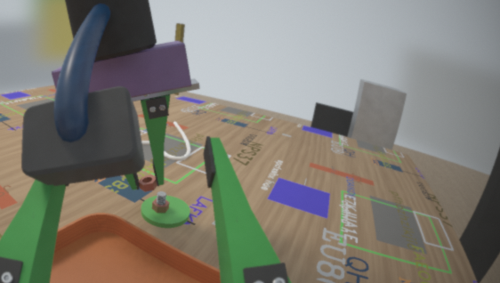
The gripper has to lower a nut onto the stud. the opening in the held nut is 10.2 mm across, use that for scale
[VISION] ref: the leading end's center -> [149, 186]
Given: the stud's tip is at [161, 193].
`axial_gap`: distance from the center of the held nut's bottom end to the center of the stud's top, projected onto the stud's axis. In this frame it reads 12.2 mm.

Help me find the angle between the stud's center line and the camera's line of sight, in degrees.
57°

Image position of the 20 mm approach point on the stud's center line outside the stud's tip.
[163, 177]

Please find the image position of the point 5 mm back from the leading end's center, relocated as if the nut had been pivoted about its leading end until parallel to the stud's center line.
[149, 182]

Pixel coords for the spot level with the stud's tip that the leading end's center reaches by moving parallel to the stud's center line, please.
[148, 196]

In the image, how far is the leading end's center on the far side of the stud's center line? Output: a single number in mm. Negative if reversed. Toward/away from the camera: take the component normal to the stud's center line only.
-8.3

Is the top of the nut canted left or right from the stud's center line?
Left
